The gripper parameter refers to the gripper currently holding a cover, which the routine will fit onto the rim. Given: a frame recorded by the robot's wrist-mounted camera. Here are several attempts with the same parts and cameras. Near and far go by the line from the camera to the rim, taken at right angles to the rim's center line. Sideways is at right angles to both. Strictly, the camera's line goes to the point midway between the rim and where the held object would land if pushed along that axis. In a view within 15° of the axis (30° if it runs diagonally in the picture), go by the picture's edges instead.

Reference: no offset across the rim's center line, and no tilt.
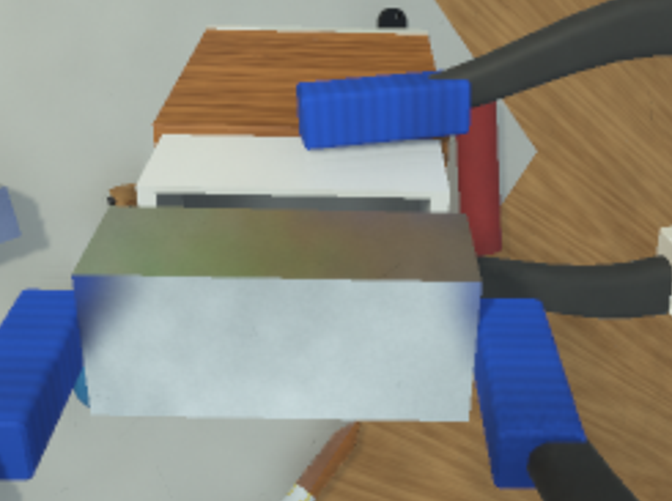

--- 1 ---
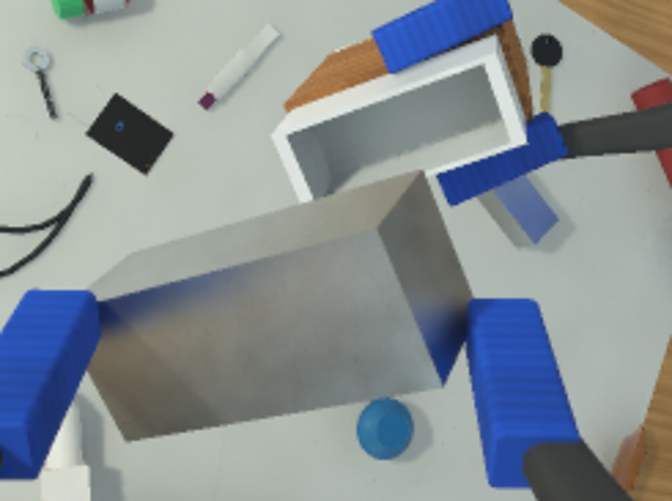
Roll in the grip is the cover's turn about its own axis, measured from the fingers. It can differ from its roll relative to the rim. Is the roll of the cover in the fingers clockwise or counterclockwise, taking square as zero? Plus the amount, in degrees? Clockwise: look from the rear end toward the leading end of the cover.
Counterclockwise, 25 deg
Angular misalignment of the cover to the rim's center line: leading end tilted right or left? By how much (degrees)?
Right, 9 deg
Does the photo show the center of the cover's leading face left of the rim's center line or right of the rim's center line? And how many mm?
Left, 6.7 mm
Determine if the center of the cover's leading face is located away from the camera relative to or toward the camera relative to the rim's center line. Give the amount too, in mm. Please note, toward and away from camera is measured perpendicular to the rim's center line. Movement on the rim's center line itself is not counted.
Away, 10.1 mm
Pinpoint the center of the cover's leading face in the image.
[295, 279]
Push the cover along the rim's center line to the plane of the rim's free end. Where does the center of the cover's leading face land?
[351, 166]

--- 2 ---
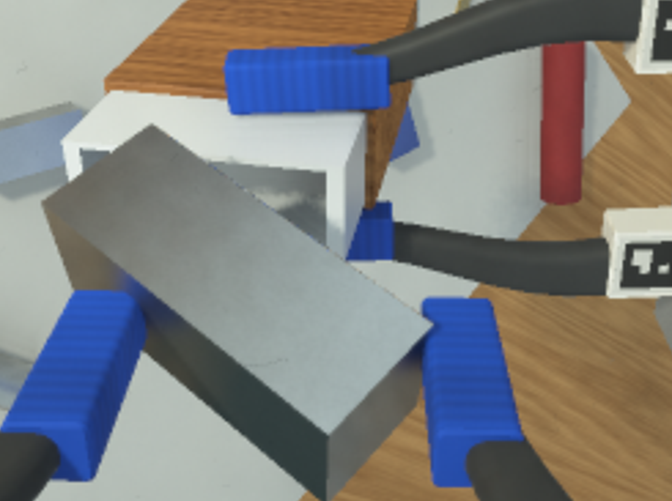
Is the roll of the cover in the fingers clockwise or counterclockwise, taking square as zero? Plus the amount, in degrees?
Clockwise, 2 deg
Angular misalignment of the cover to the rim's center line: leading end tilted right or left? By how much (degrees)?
Right, 20 deg
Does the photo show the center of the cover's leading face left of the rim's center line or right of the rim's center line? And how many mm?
Right, 16.8 mm
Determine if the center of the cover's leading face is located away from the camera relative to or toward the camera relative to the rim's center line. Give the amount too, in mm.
Toward, 15.2 mm
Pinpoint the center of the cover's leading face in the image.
[285, 262]
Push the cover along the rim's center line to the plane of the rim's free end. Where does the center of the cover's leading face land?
[318, 186]

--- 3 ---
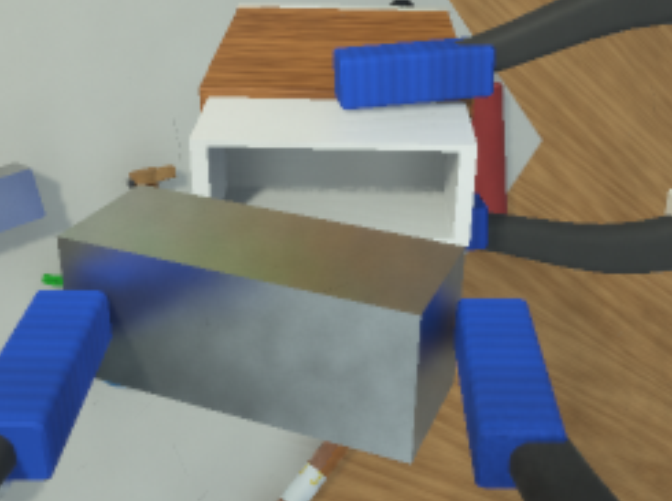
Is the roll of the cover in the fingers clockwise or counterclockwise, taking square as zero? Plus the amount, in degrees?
0 deg
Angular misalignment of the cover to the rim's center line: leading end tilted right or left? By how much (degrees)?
Right, 21 deg
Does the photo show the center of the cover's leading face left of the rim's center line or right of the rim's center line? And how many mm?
Left, 5.3 mm
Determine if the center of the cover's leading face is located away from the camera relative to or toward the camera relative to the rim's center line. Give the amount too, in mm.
Away, 2.8 mm
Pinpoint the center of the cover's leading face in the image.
[294, 279]
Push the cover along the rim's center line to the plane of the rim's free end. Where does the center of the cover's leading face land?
[303, 204]

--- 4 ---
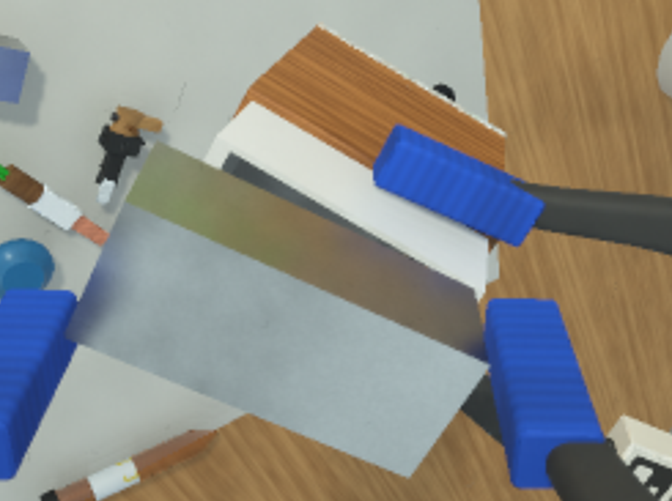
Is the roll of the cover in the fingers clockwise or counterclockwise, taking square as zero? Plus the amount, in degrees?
Clockwise, 27 deg
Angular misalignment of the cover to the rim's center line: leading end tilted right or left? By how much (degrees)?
Left, 10 deg
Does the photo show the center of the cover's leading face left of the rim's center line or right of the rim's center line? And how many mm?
Left, 4.3 mm
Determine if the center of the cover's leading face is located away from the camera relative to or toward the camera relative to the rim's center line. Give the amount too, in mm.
Toward, 0.5 mm
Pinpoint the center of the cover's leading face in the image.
[289, 274]
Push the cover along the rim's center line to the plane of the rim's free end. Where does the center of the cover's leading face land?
[303, 248]

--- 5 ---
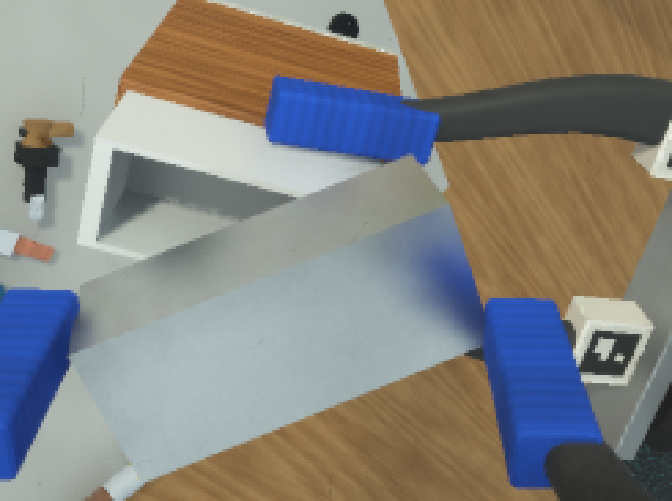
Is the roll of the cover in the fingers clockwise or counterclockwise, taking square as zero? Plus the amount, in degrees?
Counterclockwise, 20 deg
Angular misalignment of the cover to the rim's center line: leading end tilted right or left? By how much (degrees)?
Left, 10 deg
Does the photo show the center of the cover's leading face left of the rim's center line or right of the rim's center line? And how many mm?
Right, 7.7 mm
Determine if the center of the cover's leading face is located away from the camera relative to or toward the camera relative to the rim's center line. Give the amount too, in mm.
Away, 1.0 mm
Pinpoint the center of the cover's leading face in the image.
[274, 280]
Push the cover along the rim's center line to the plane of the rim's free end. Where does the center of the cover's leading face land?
[280, 245]
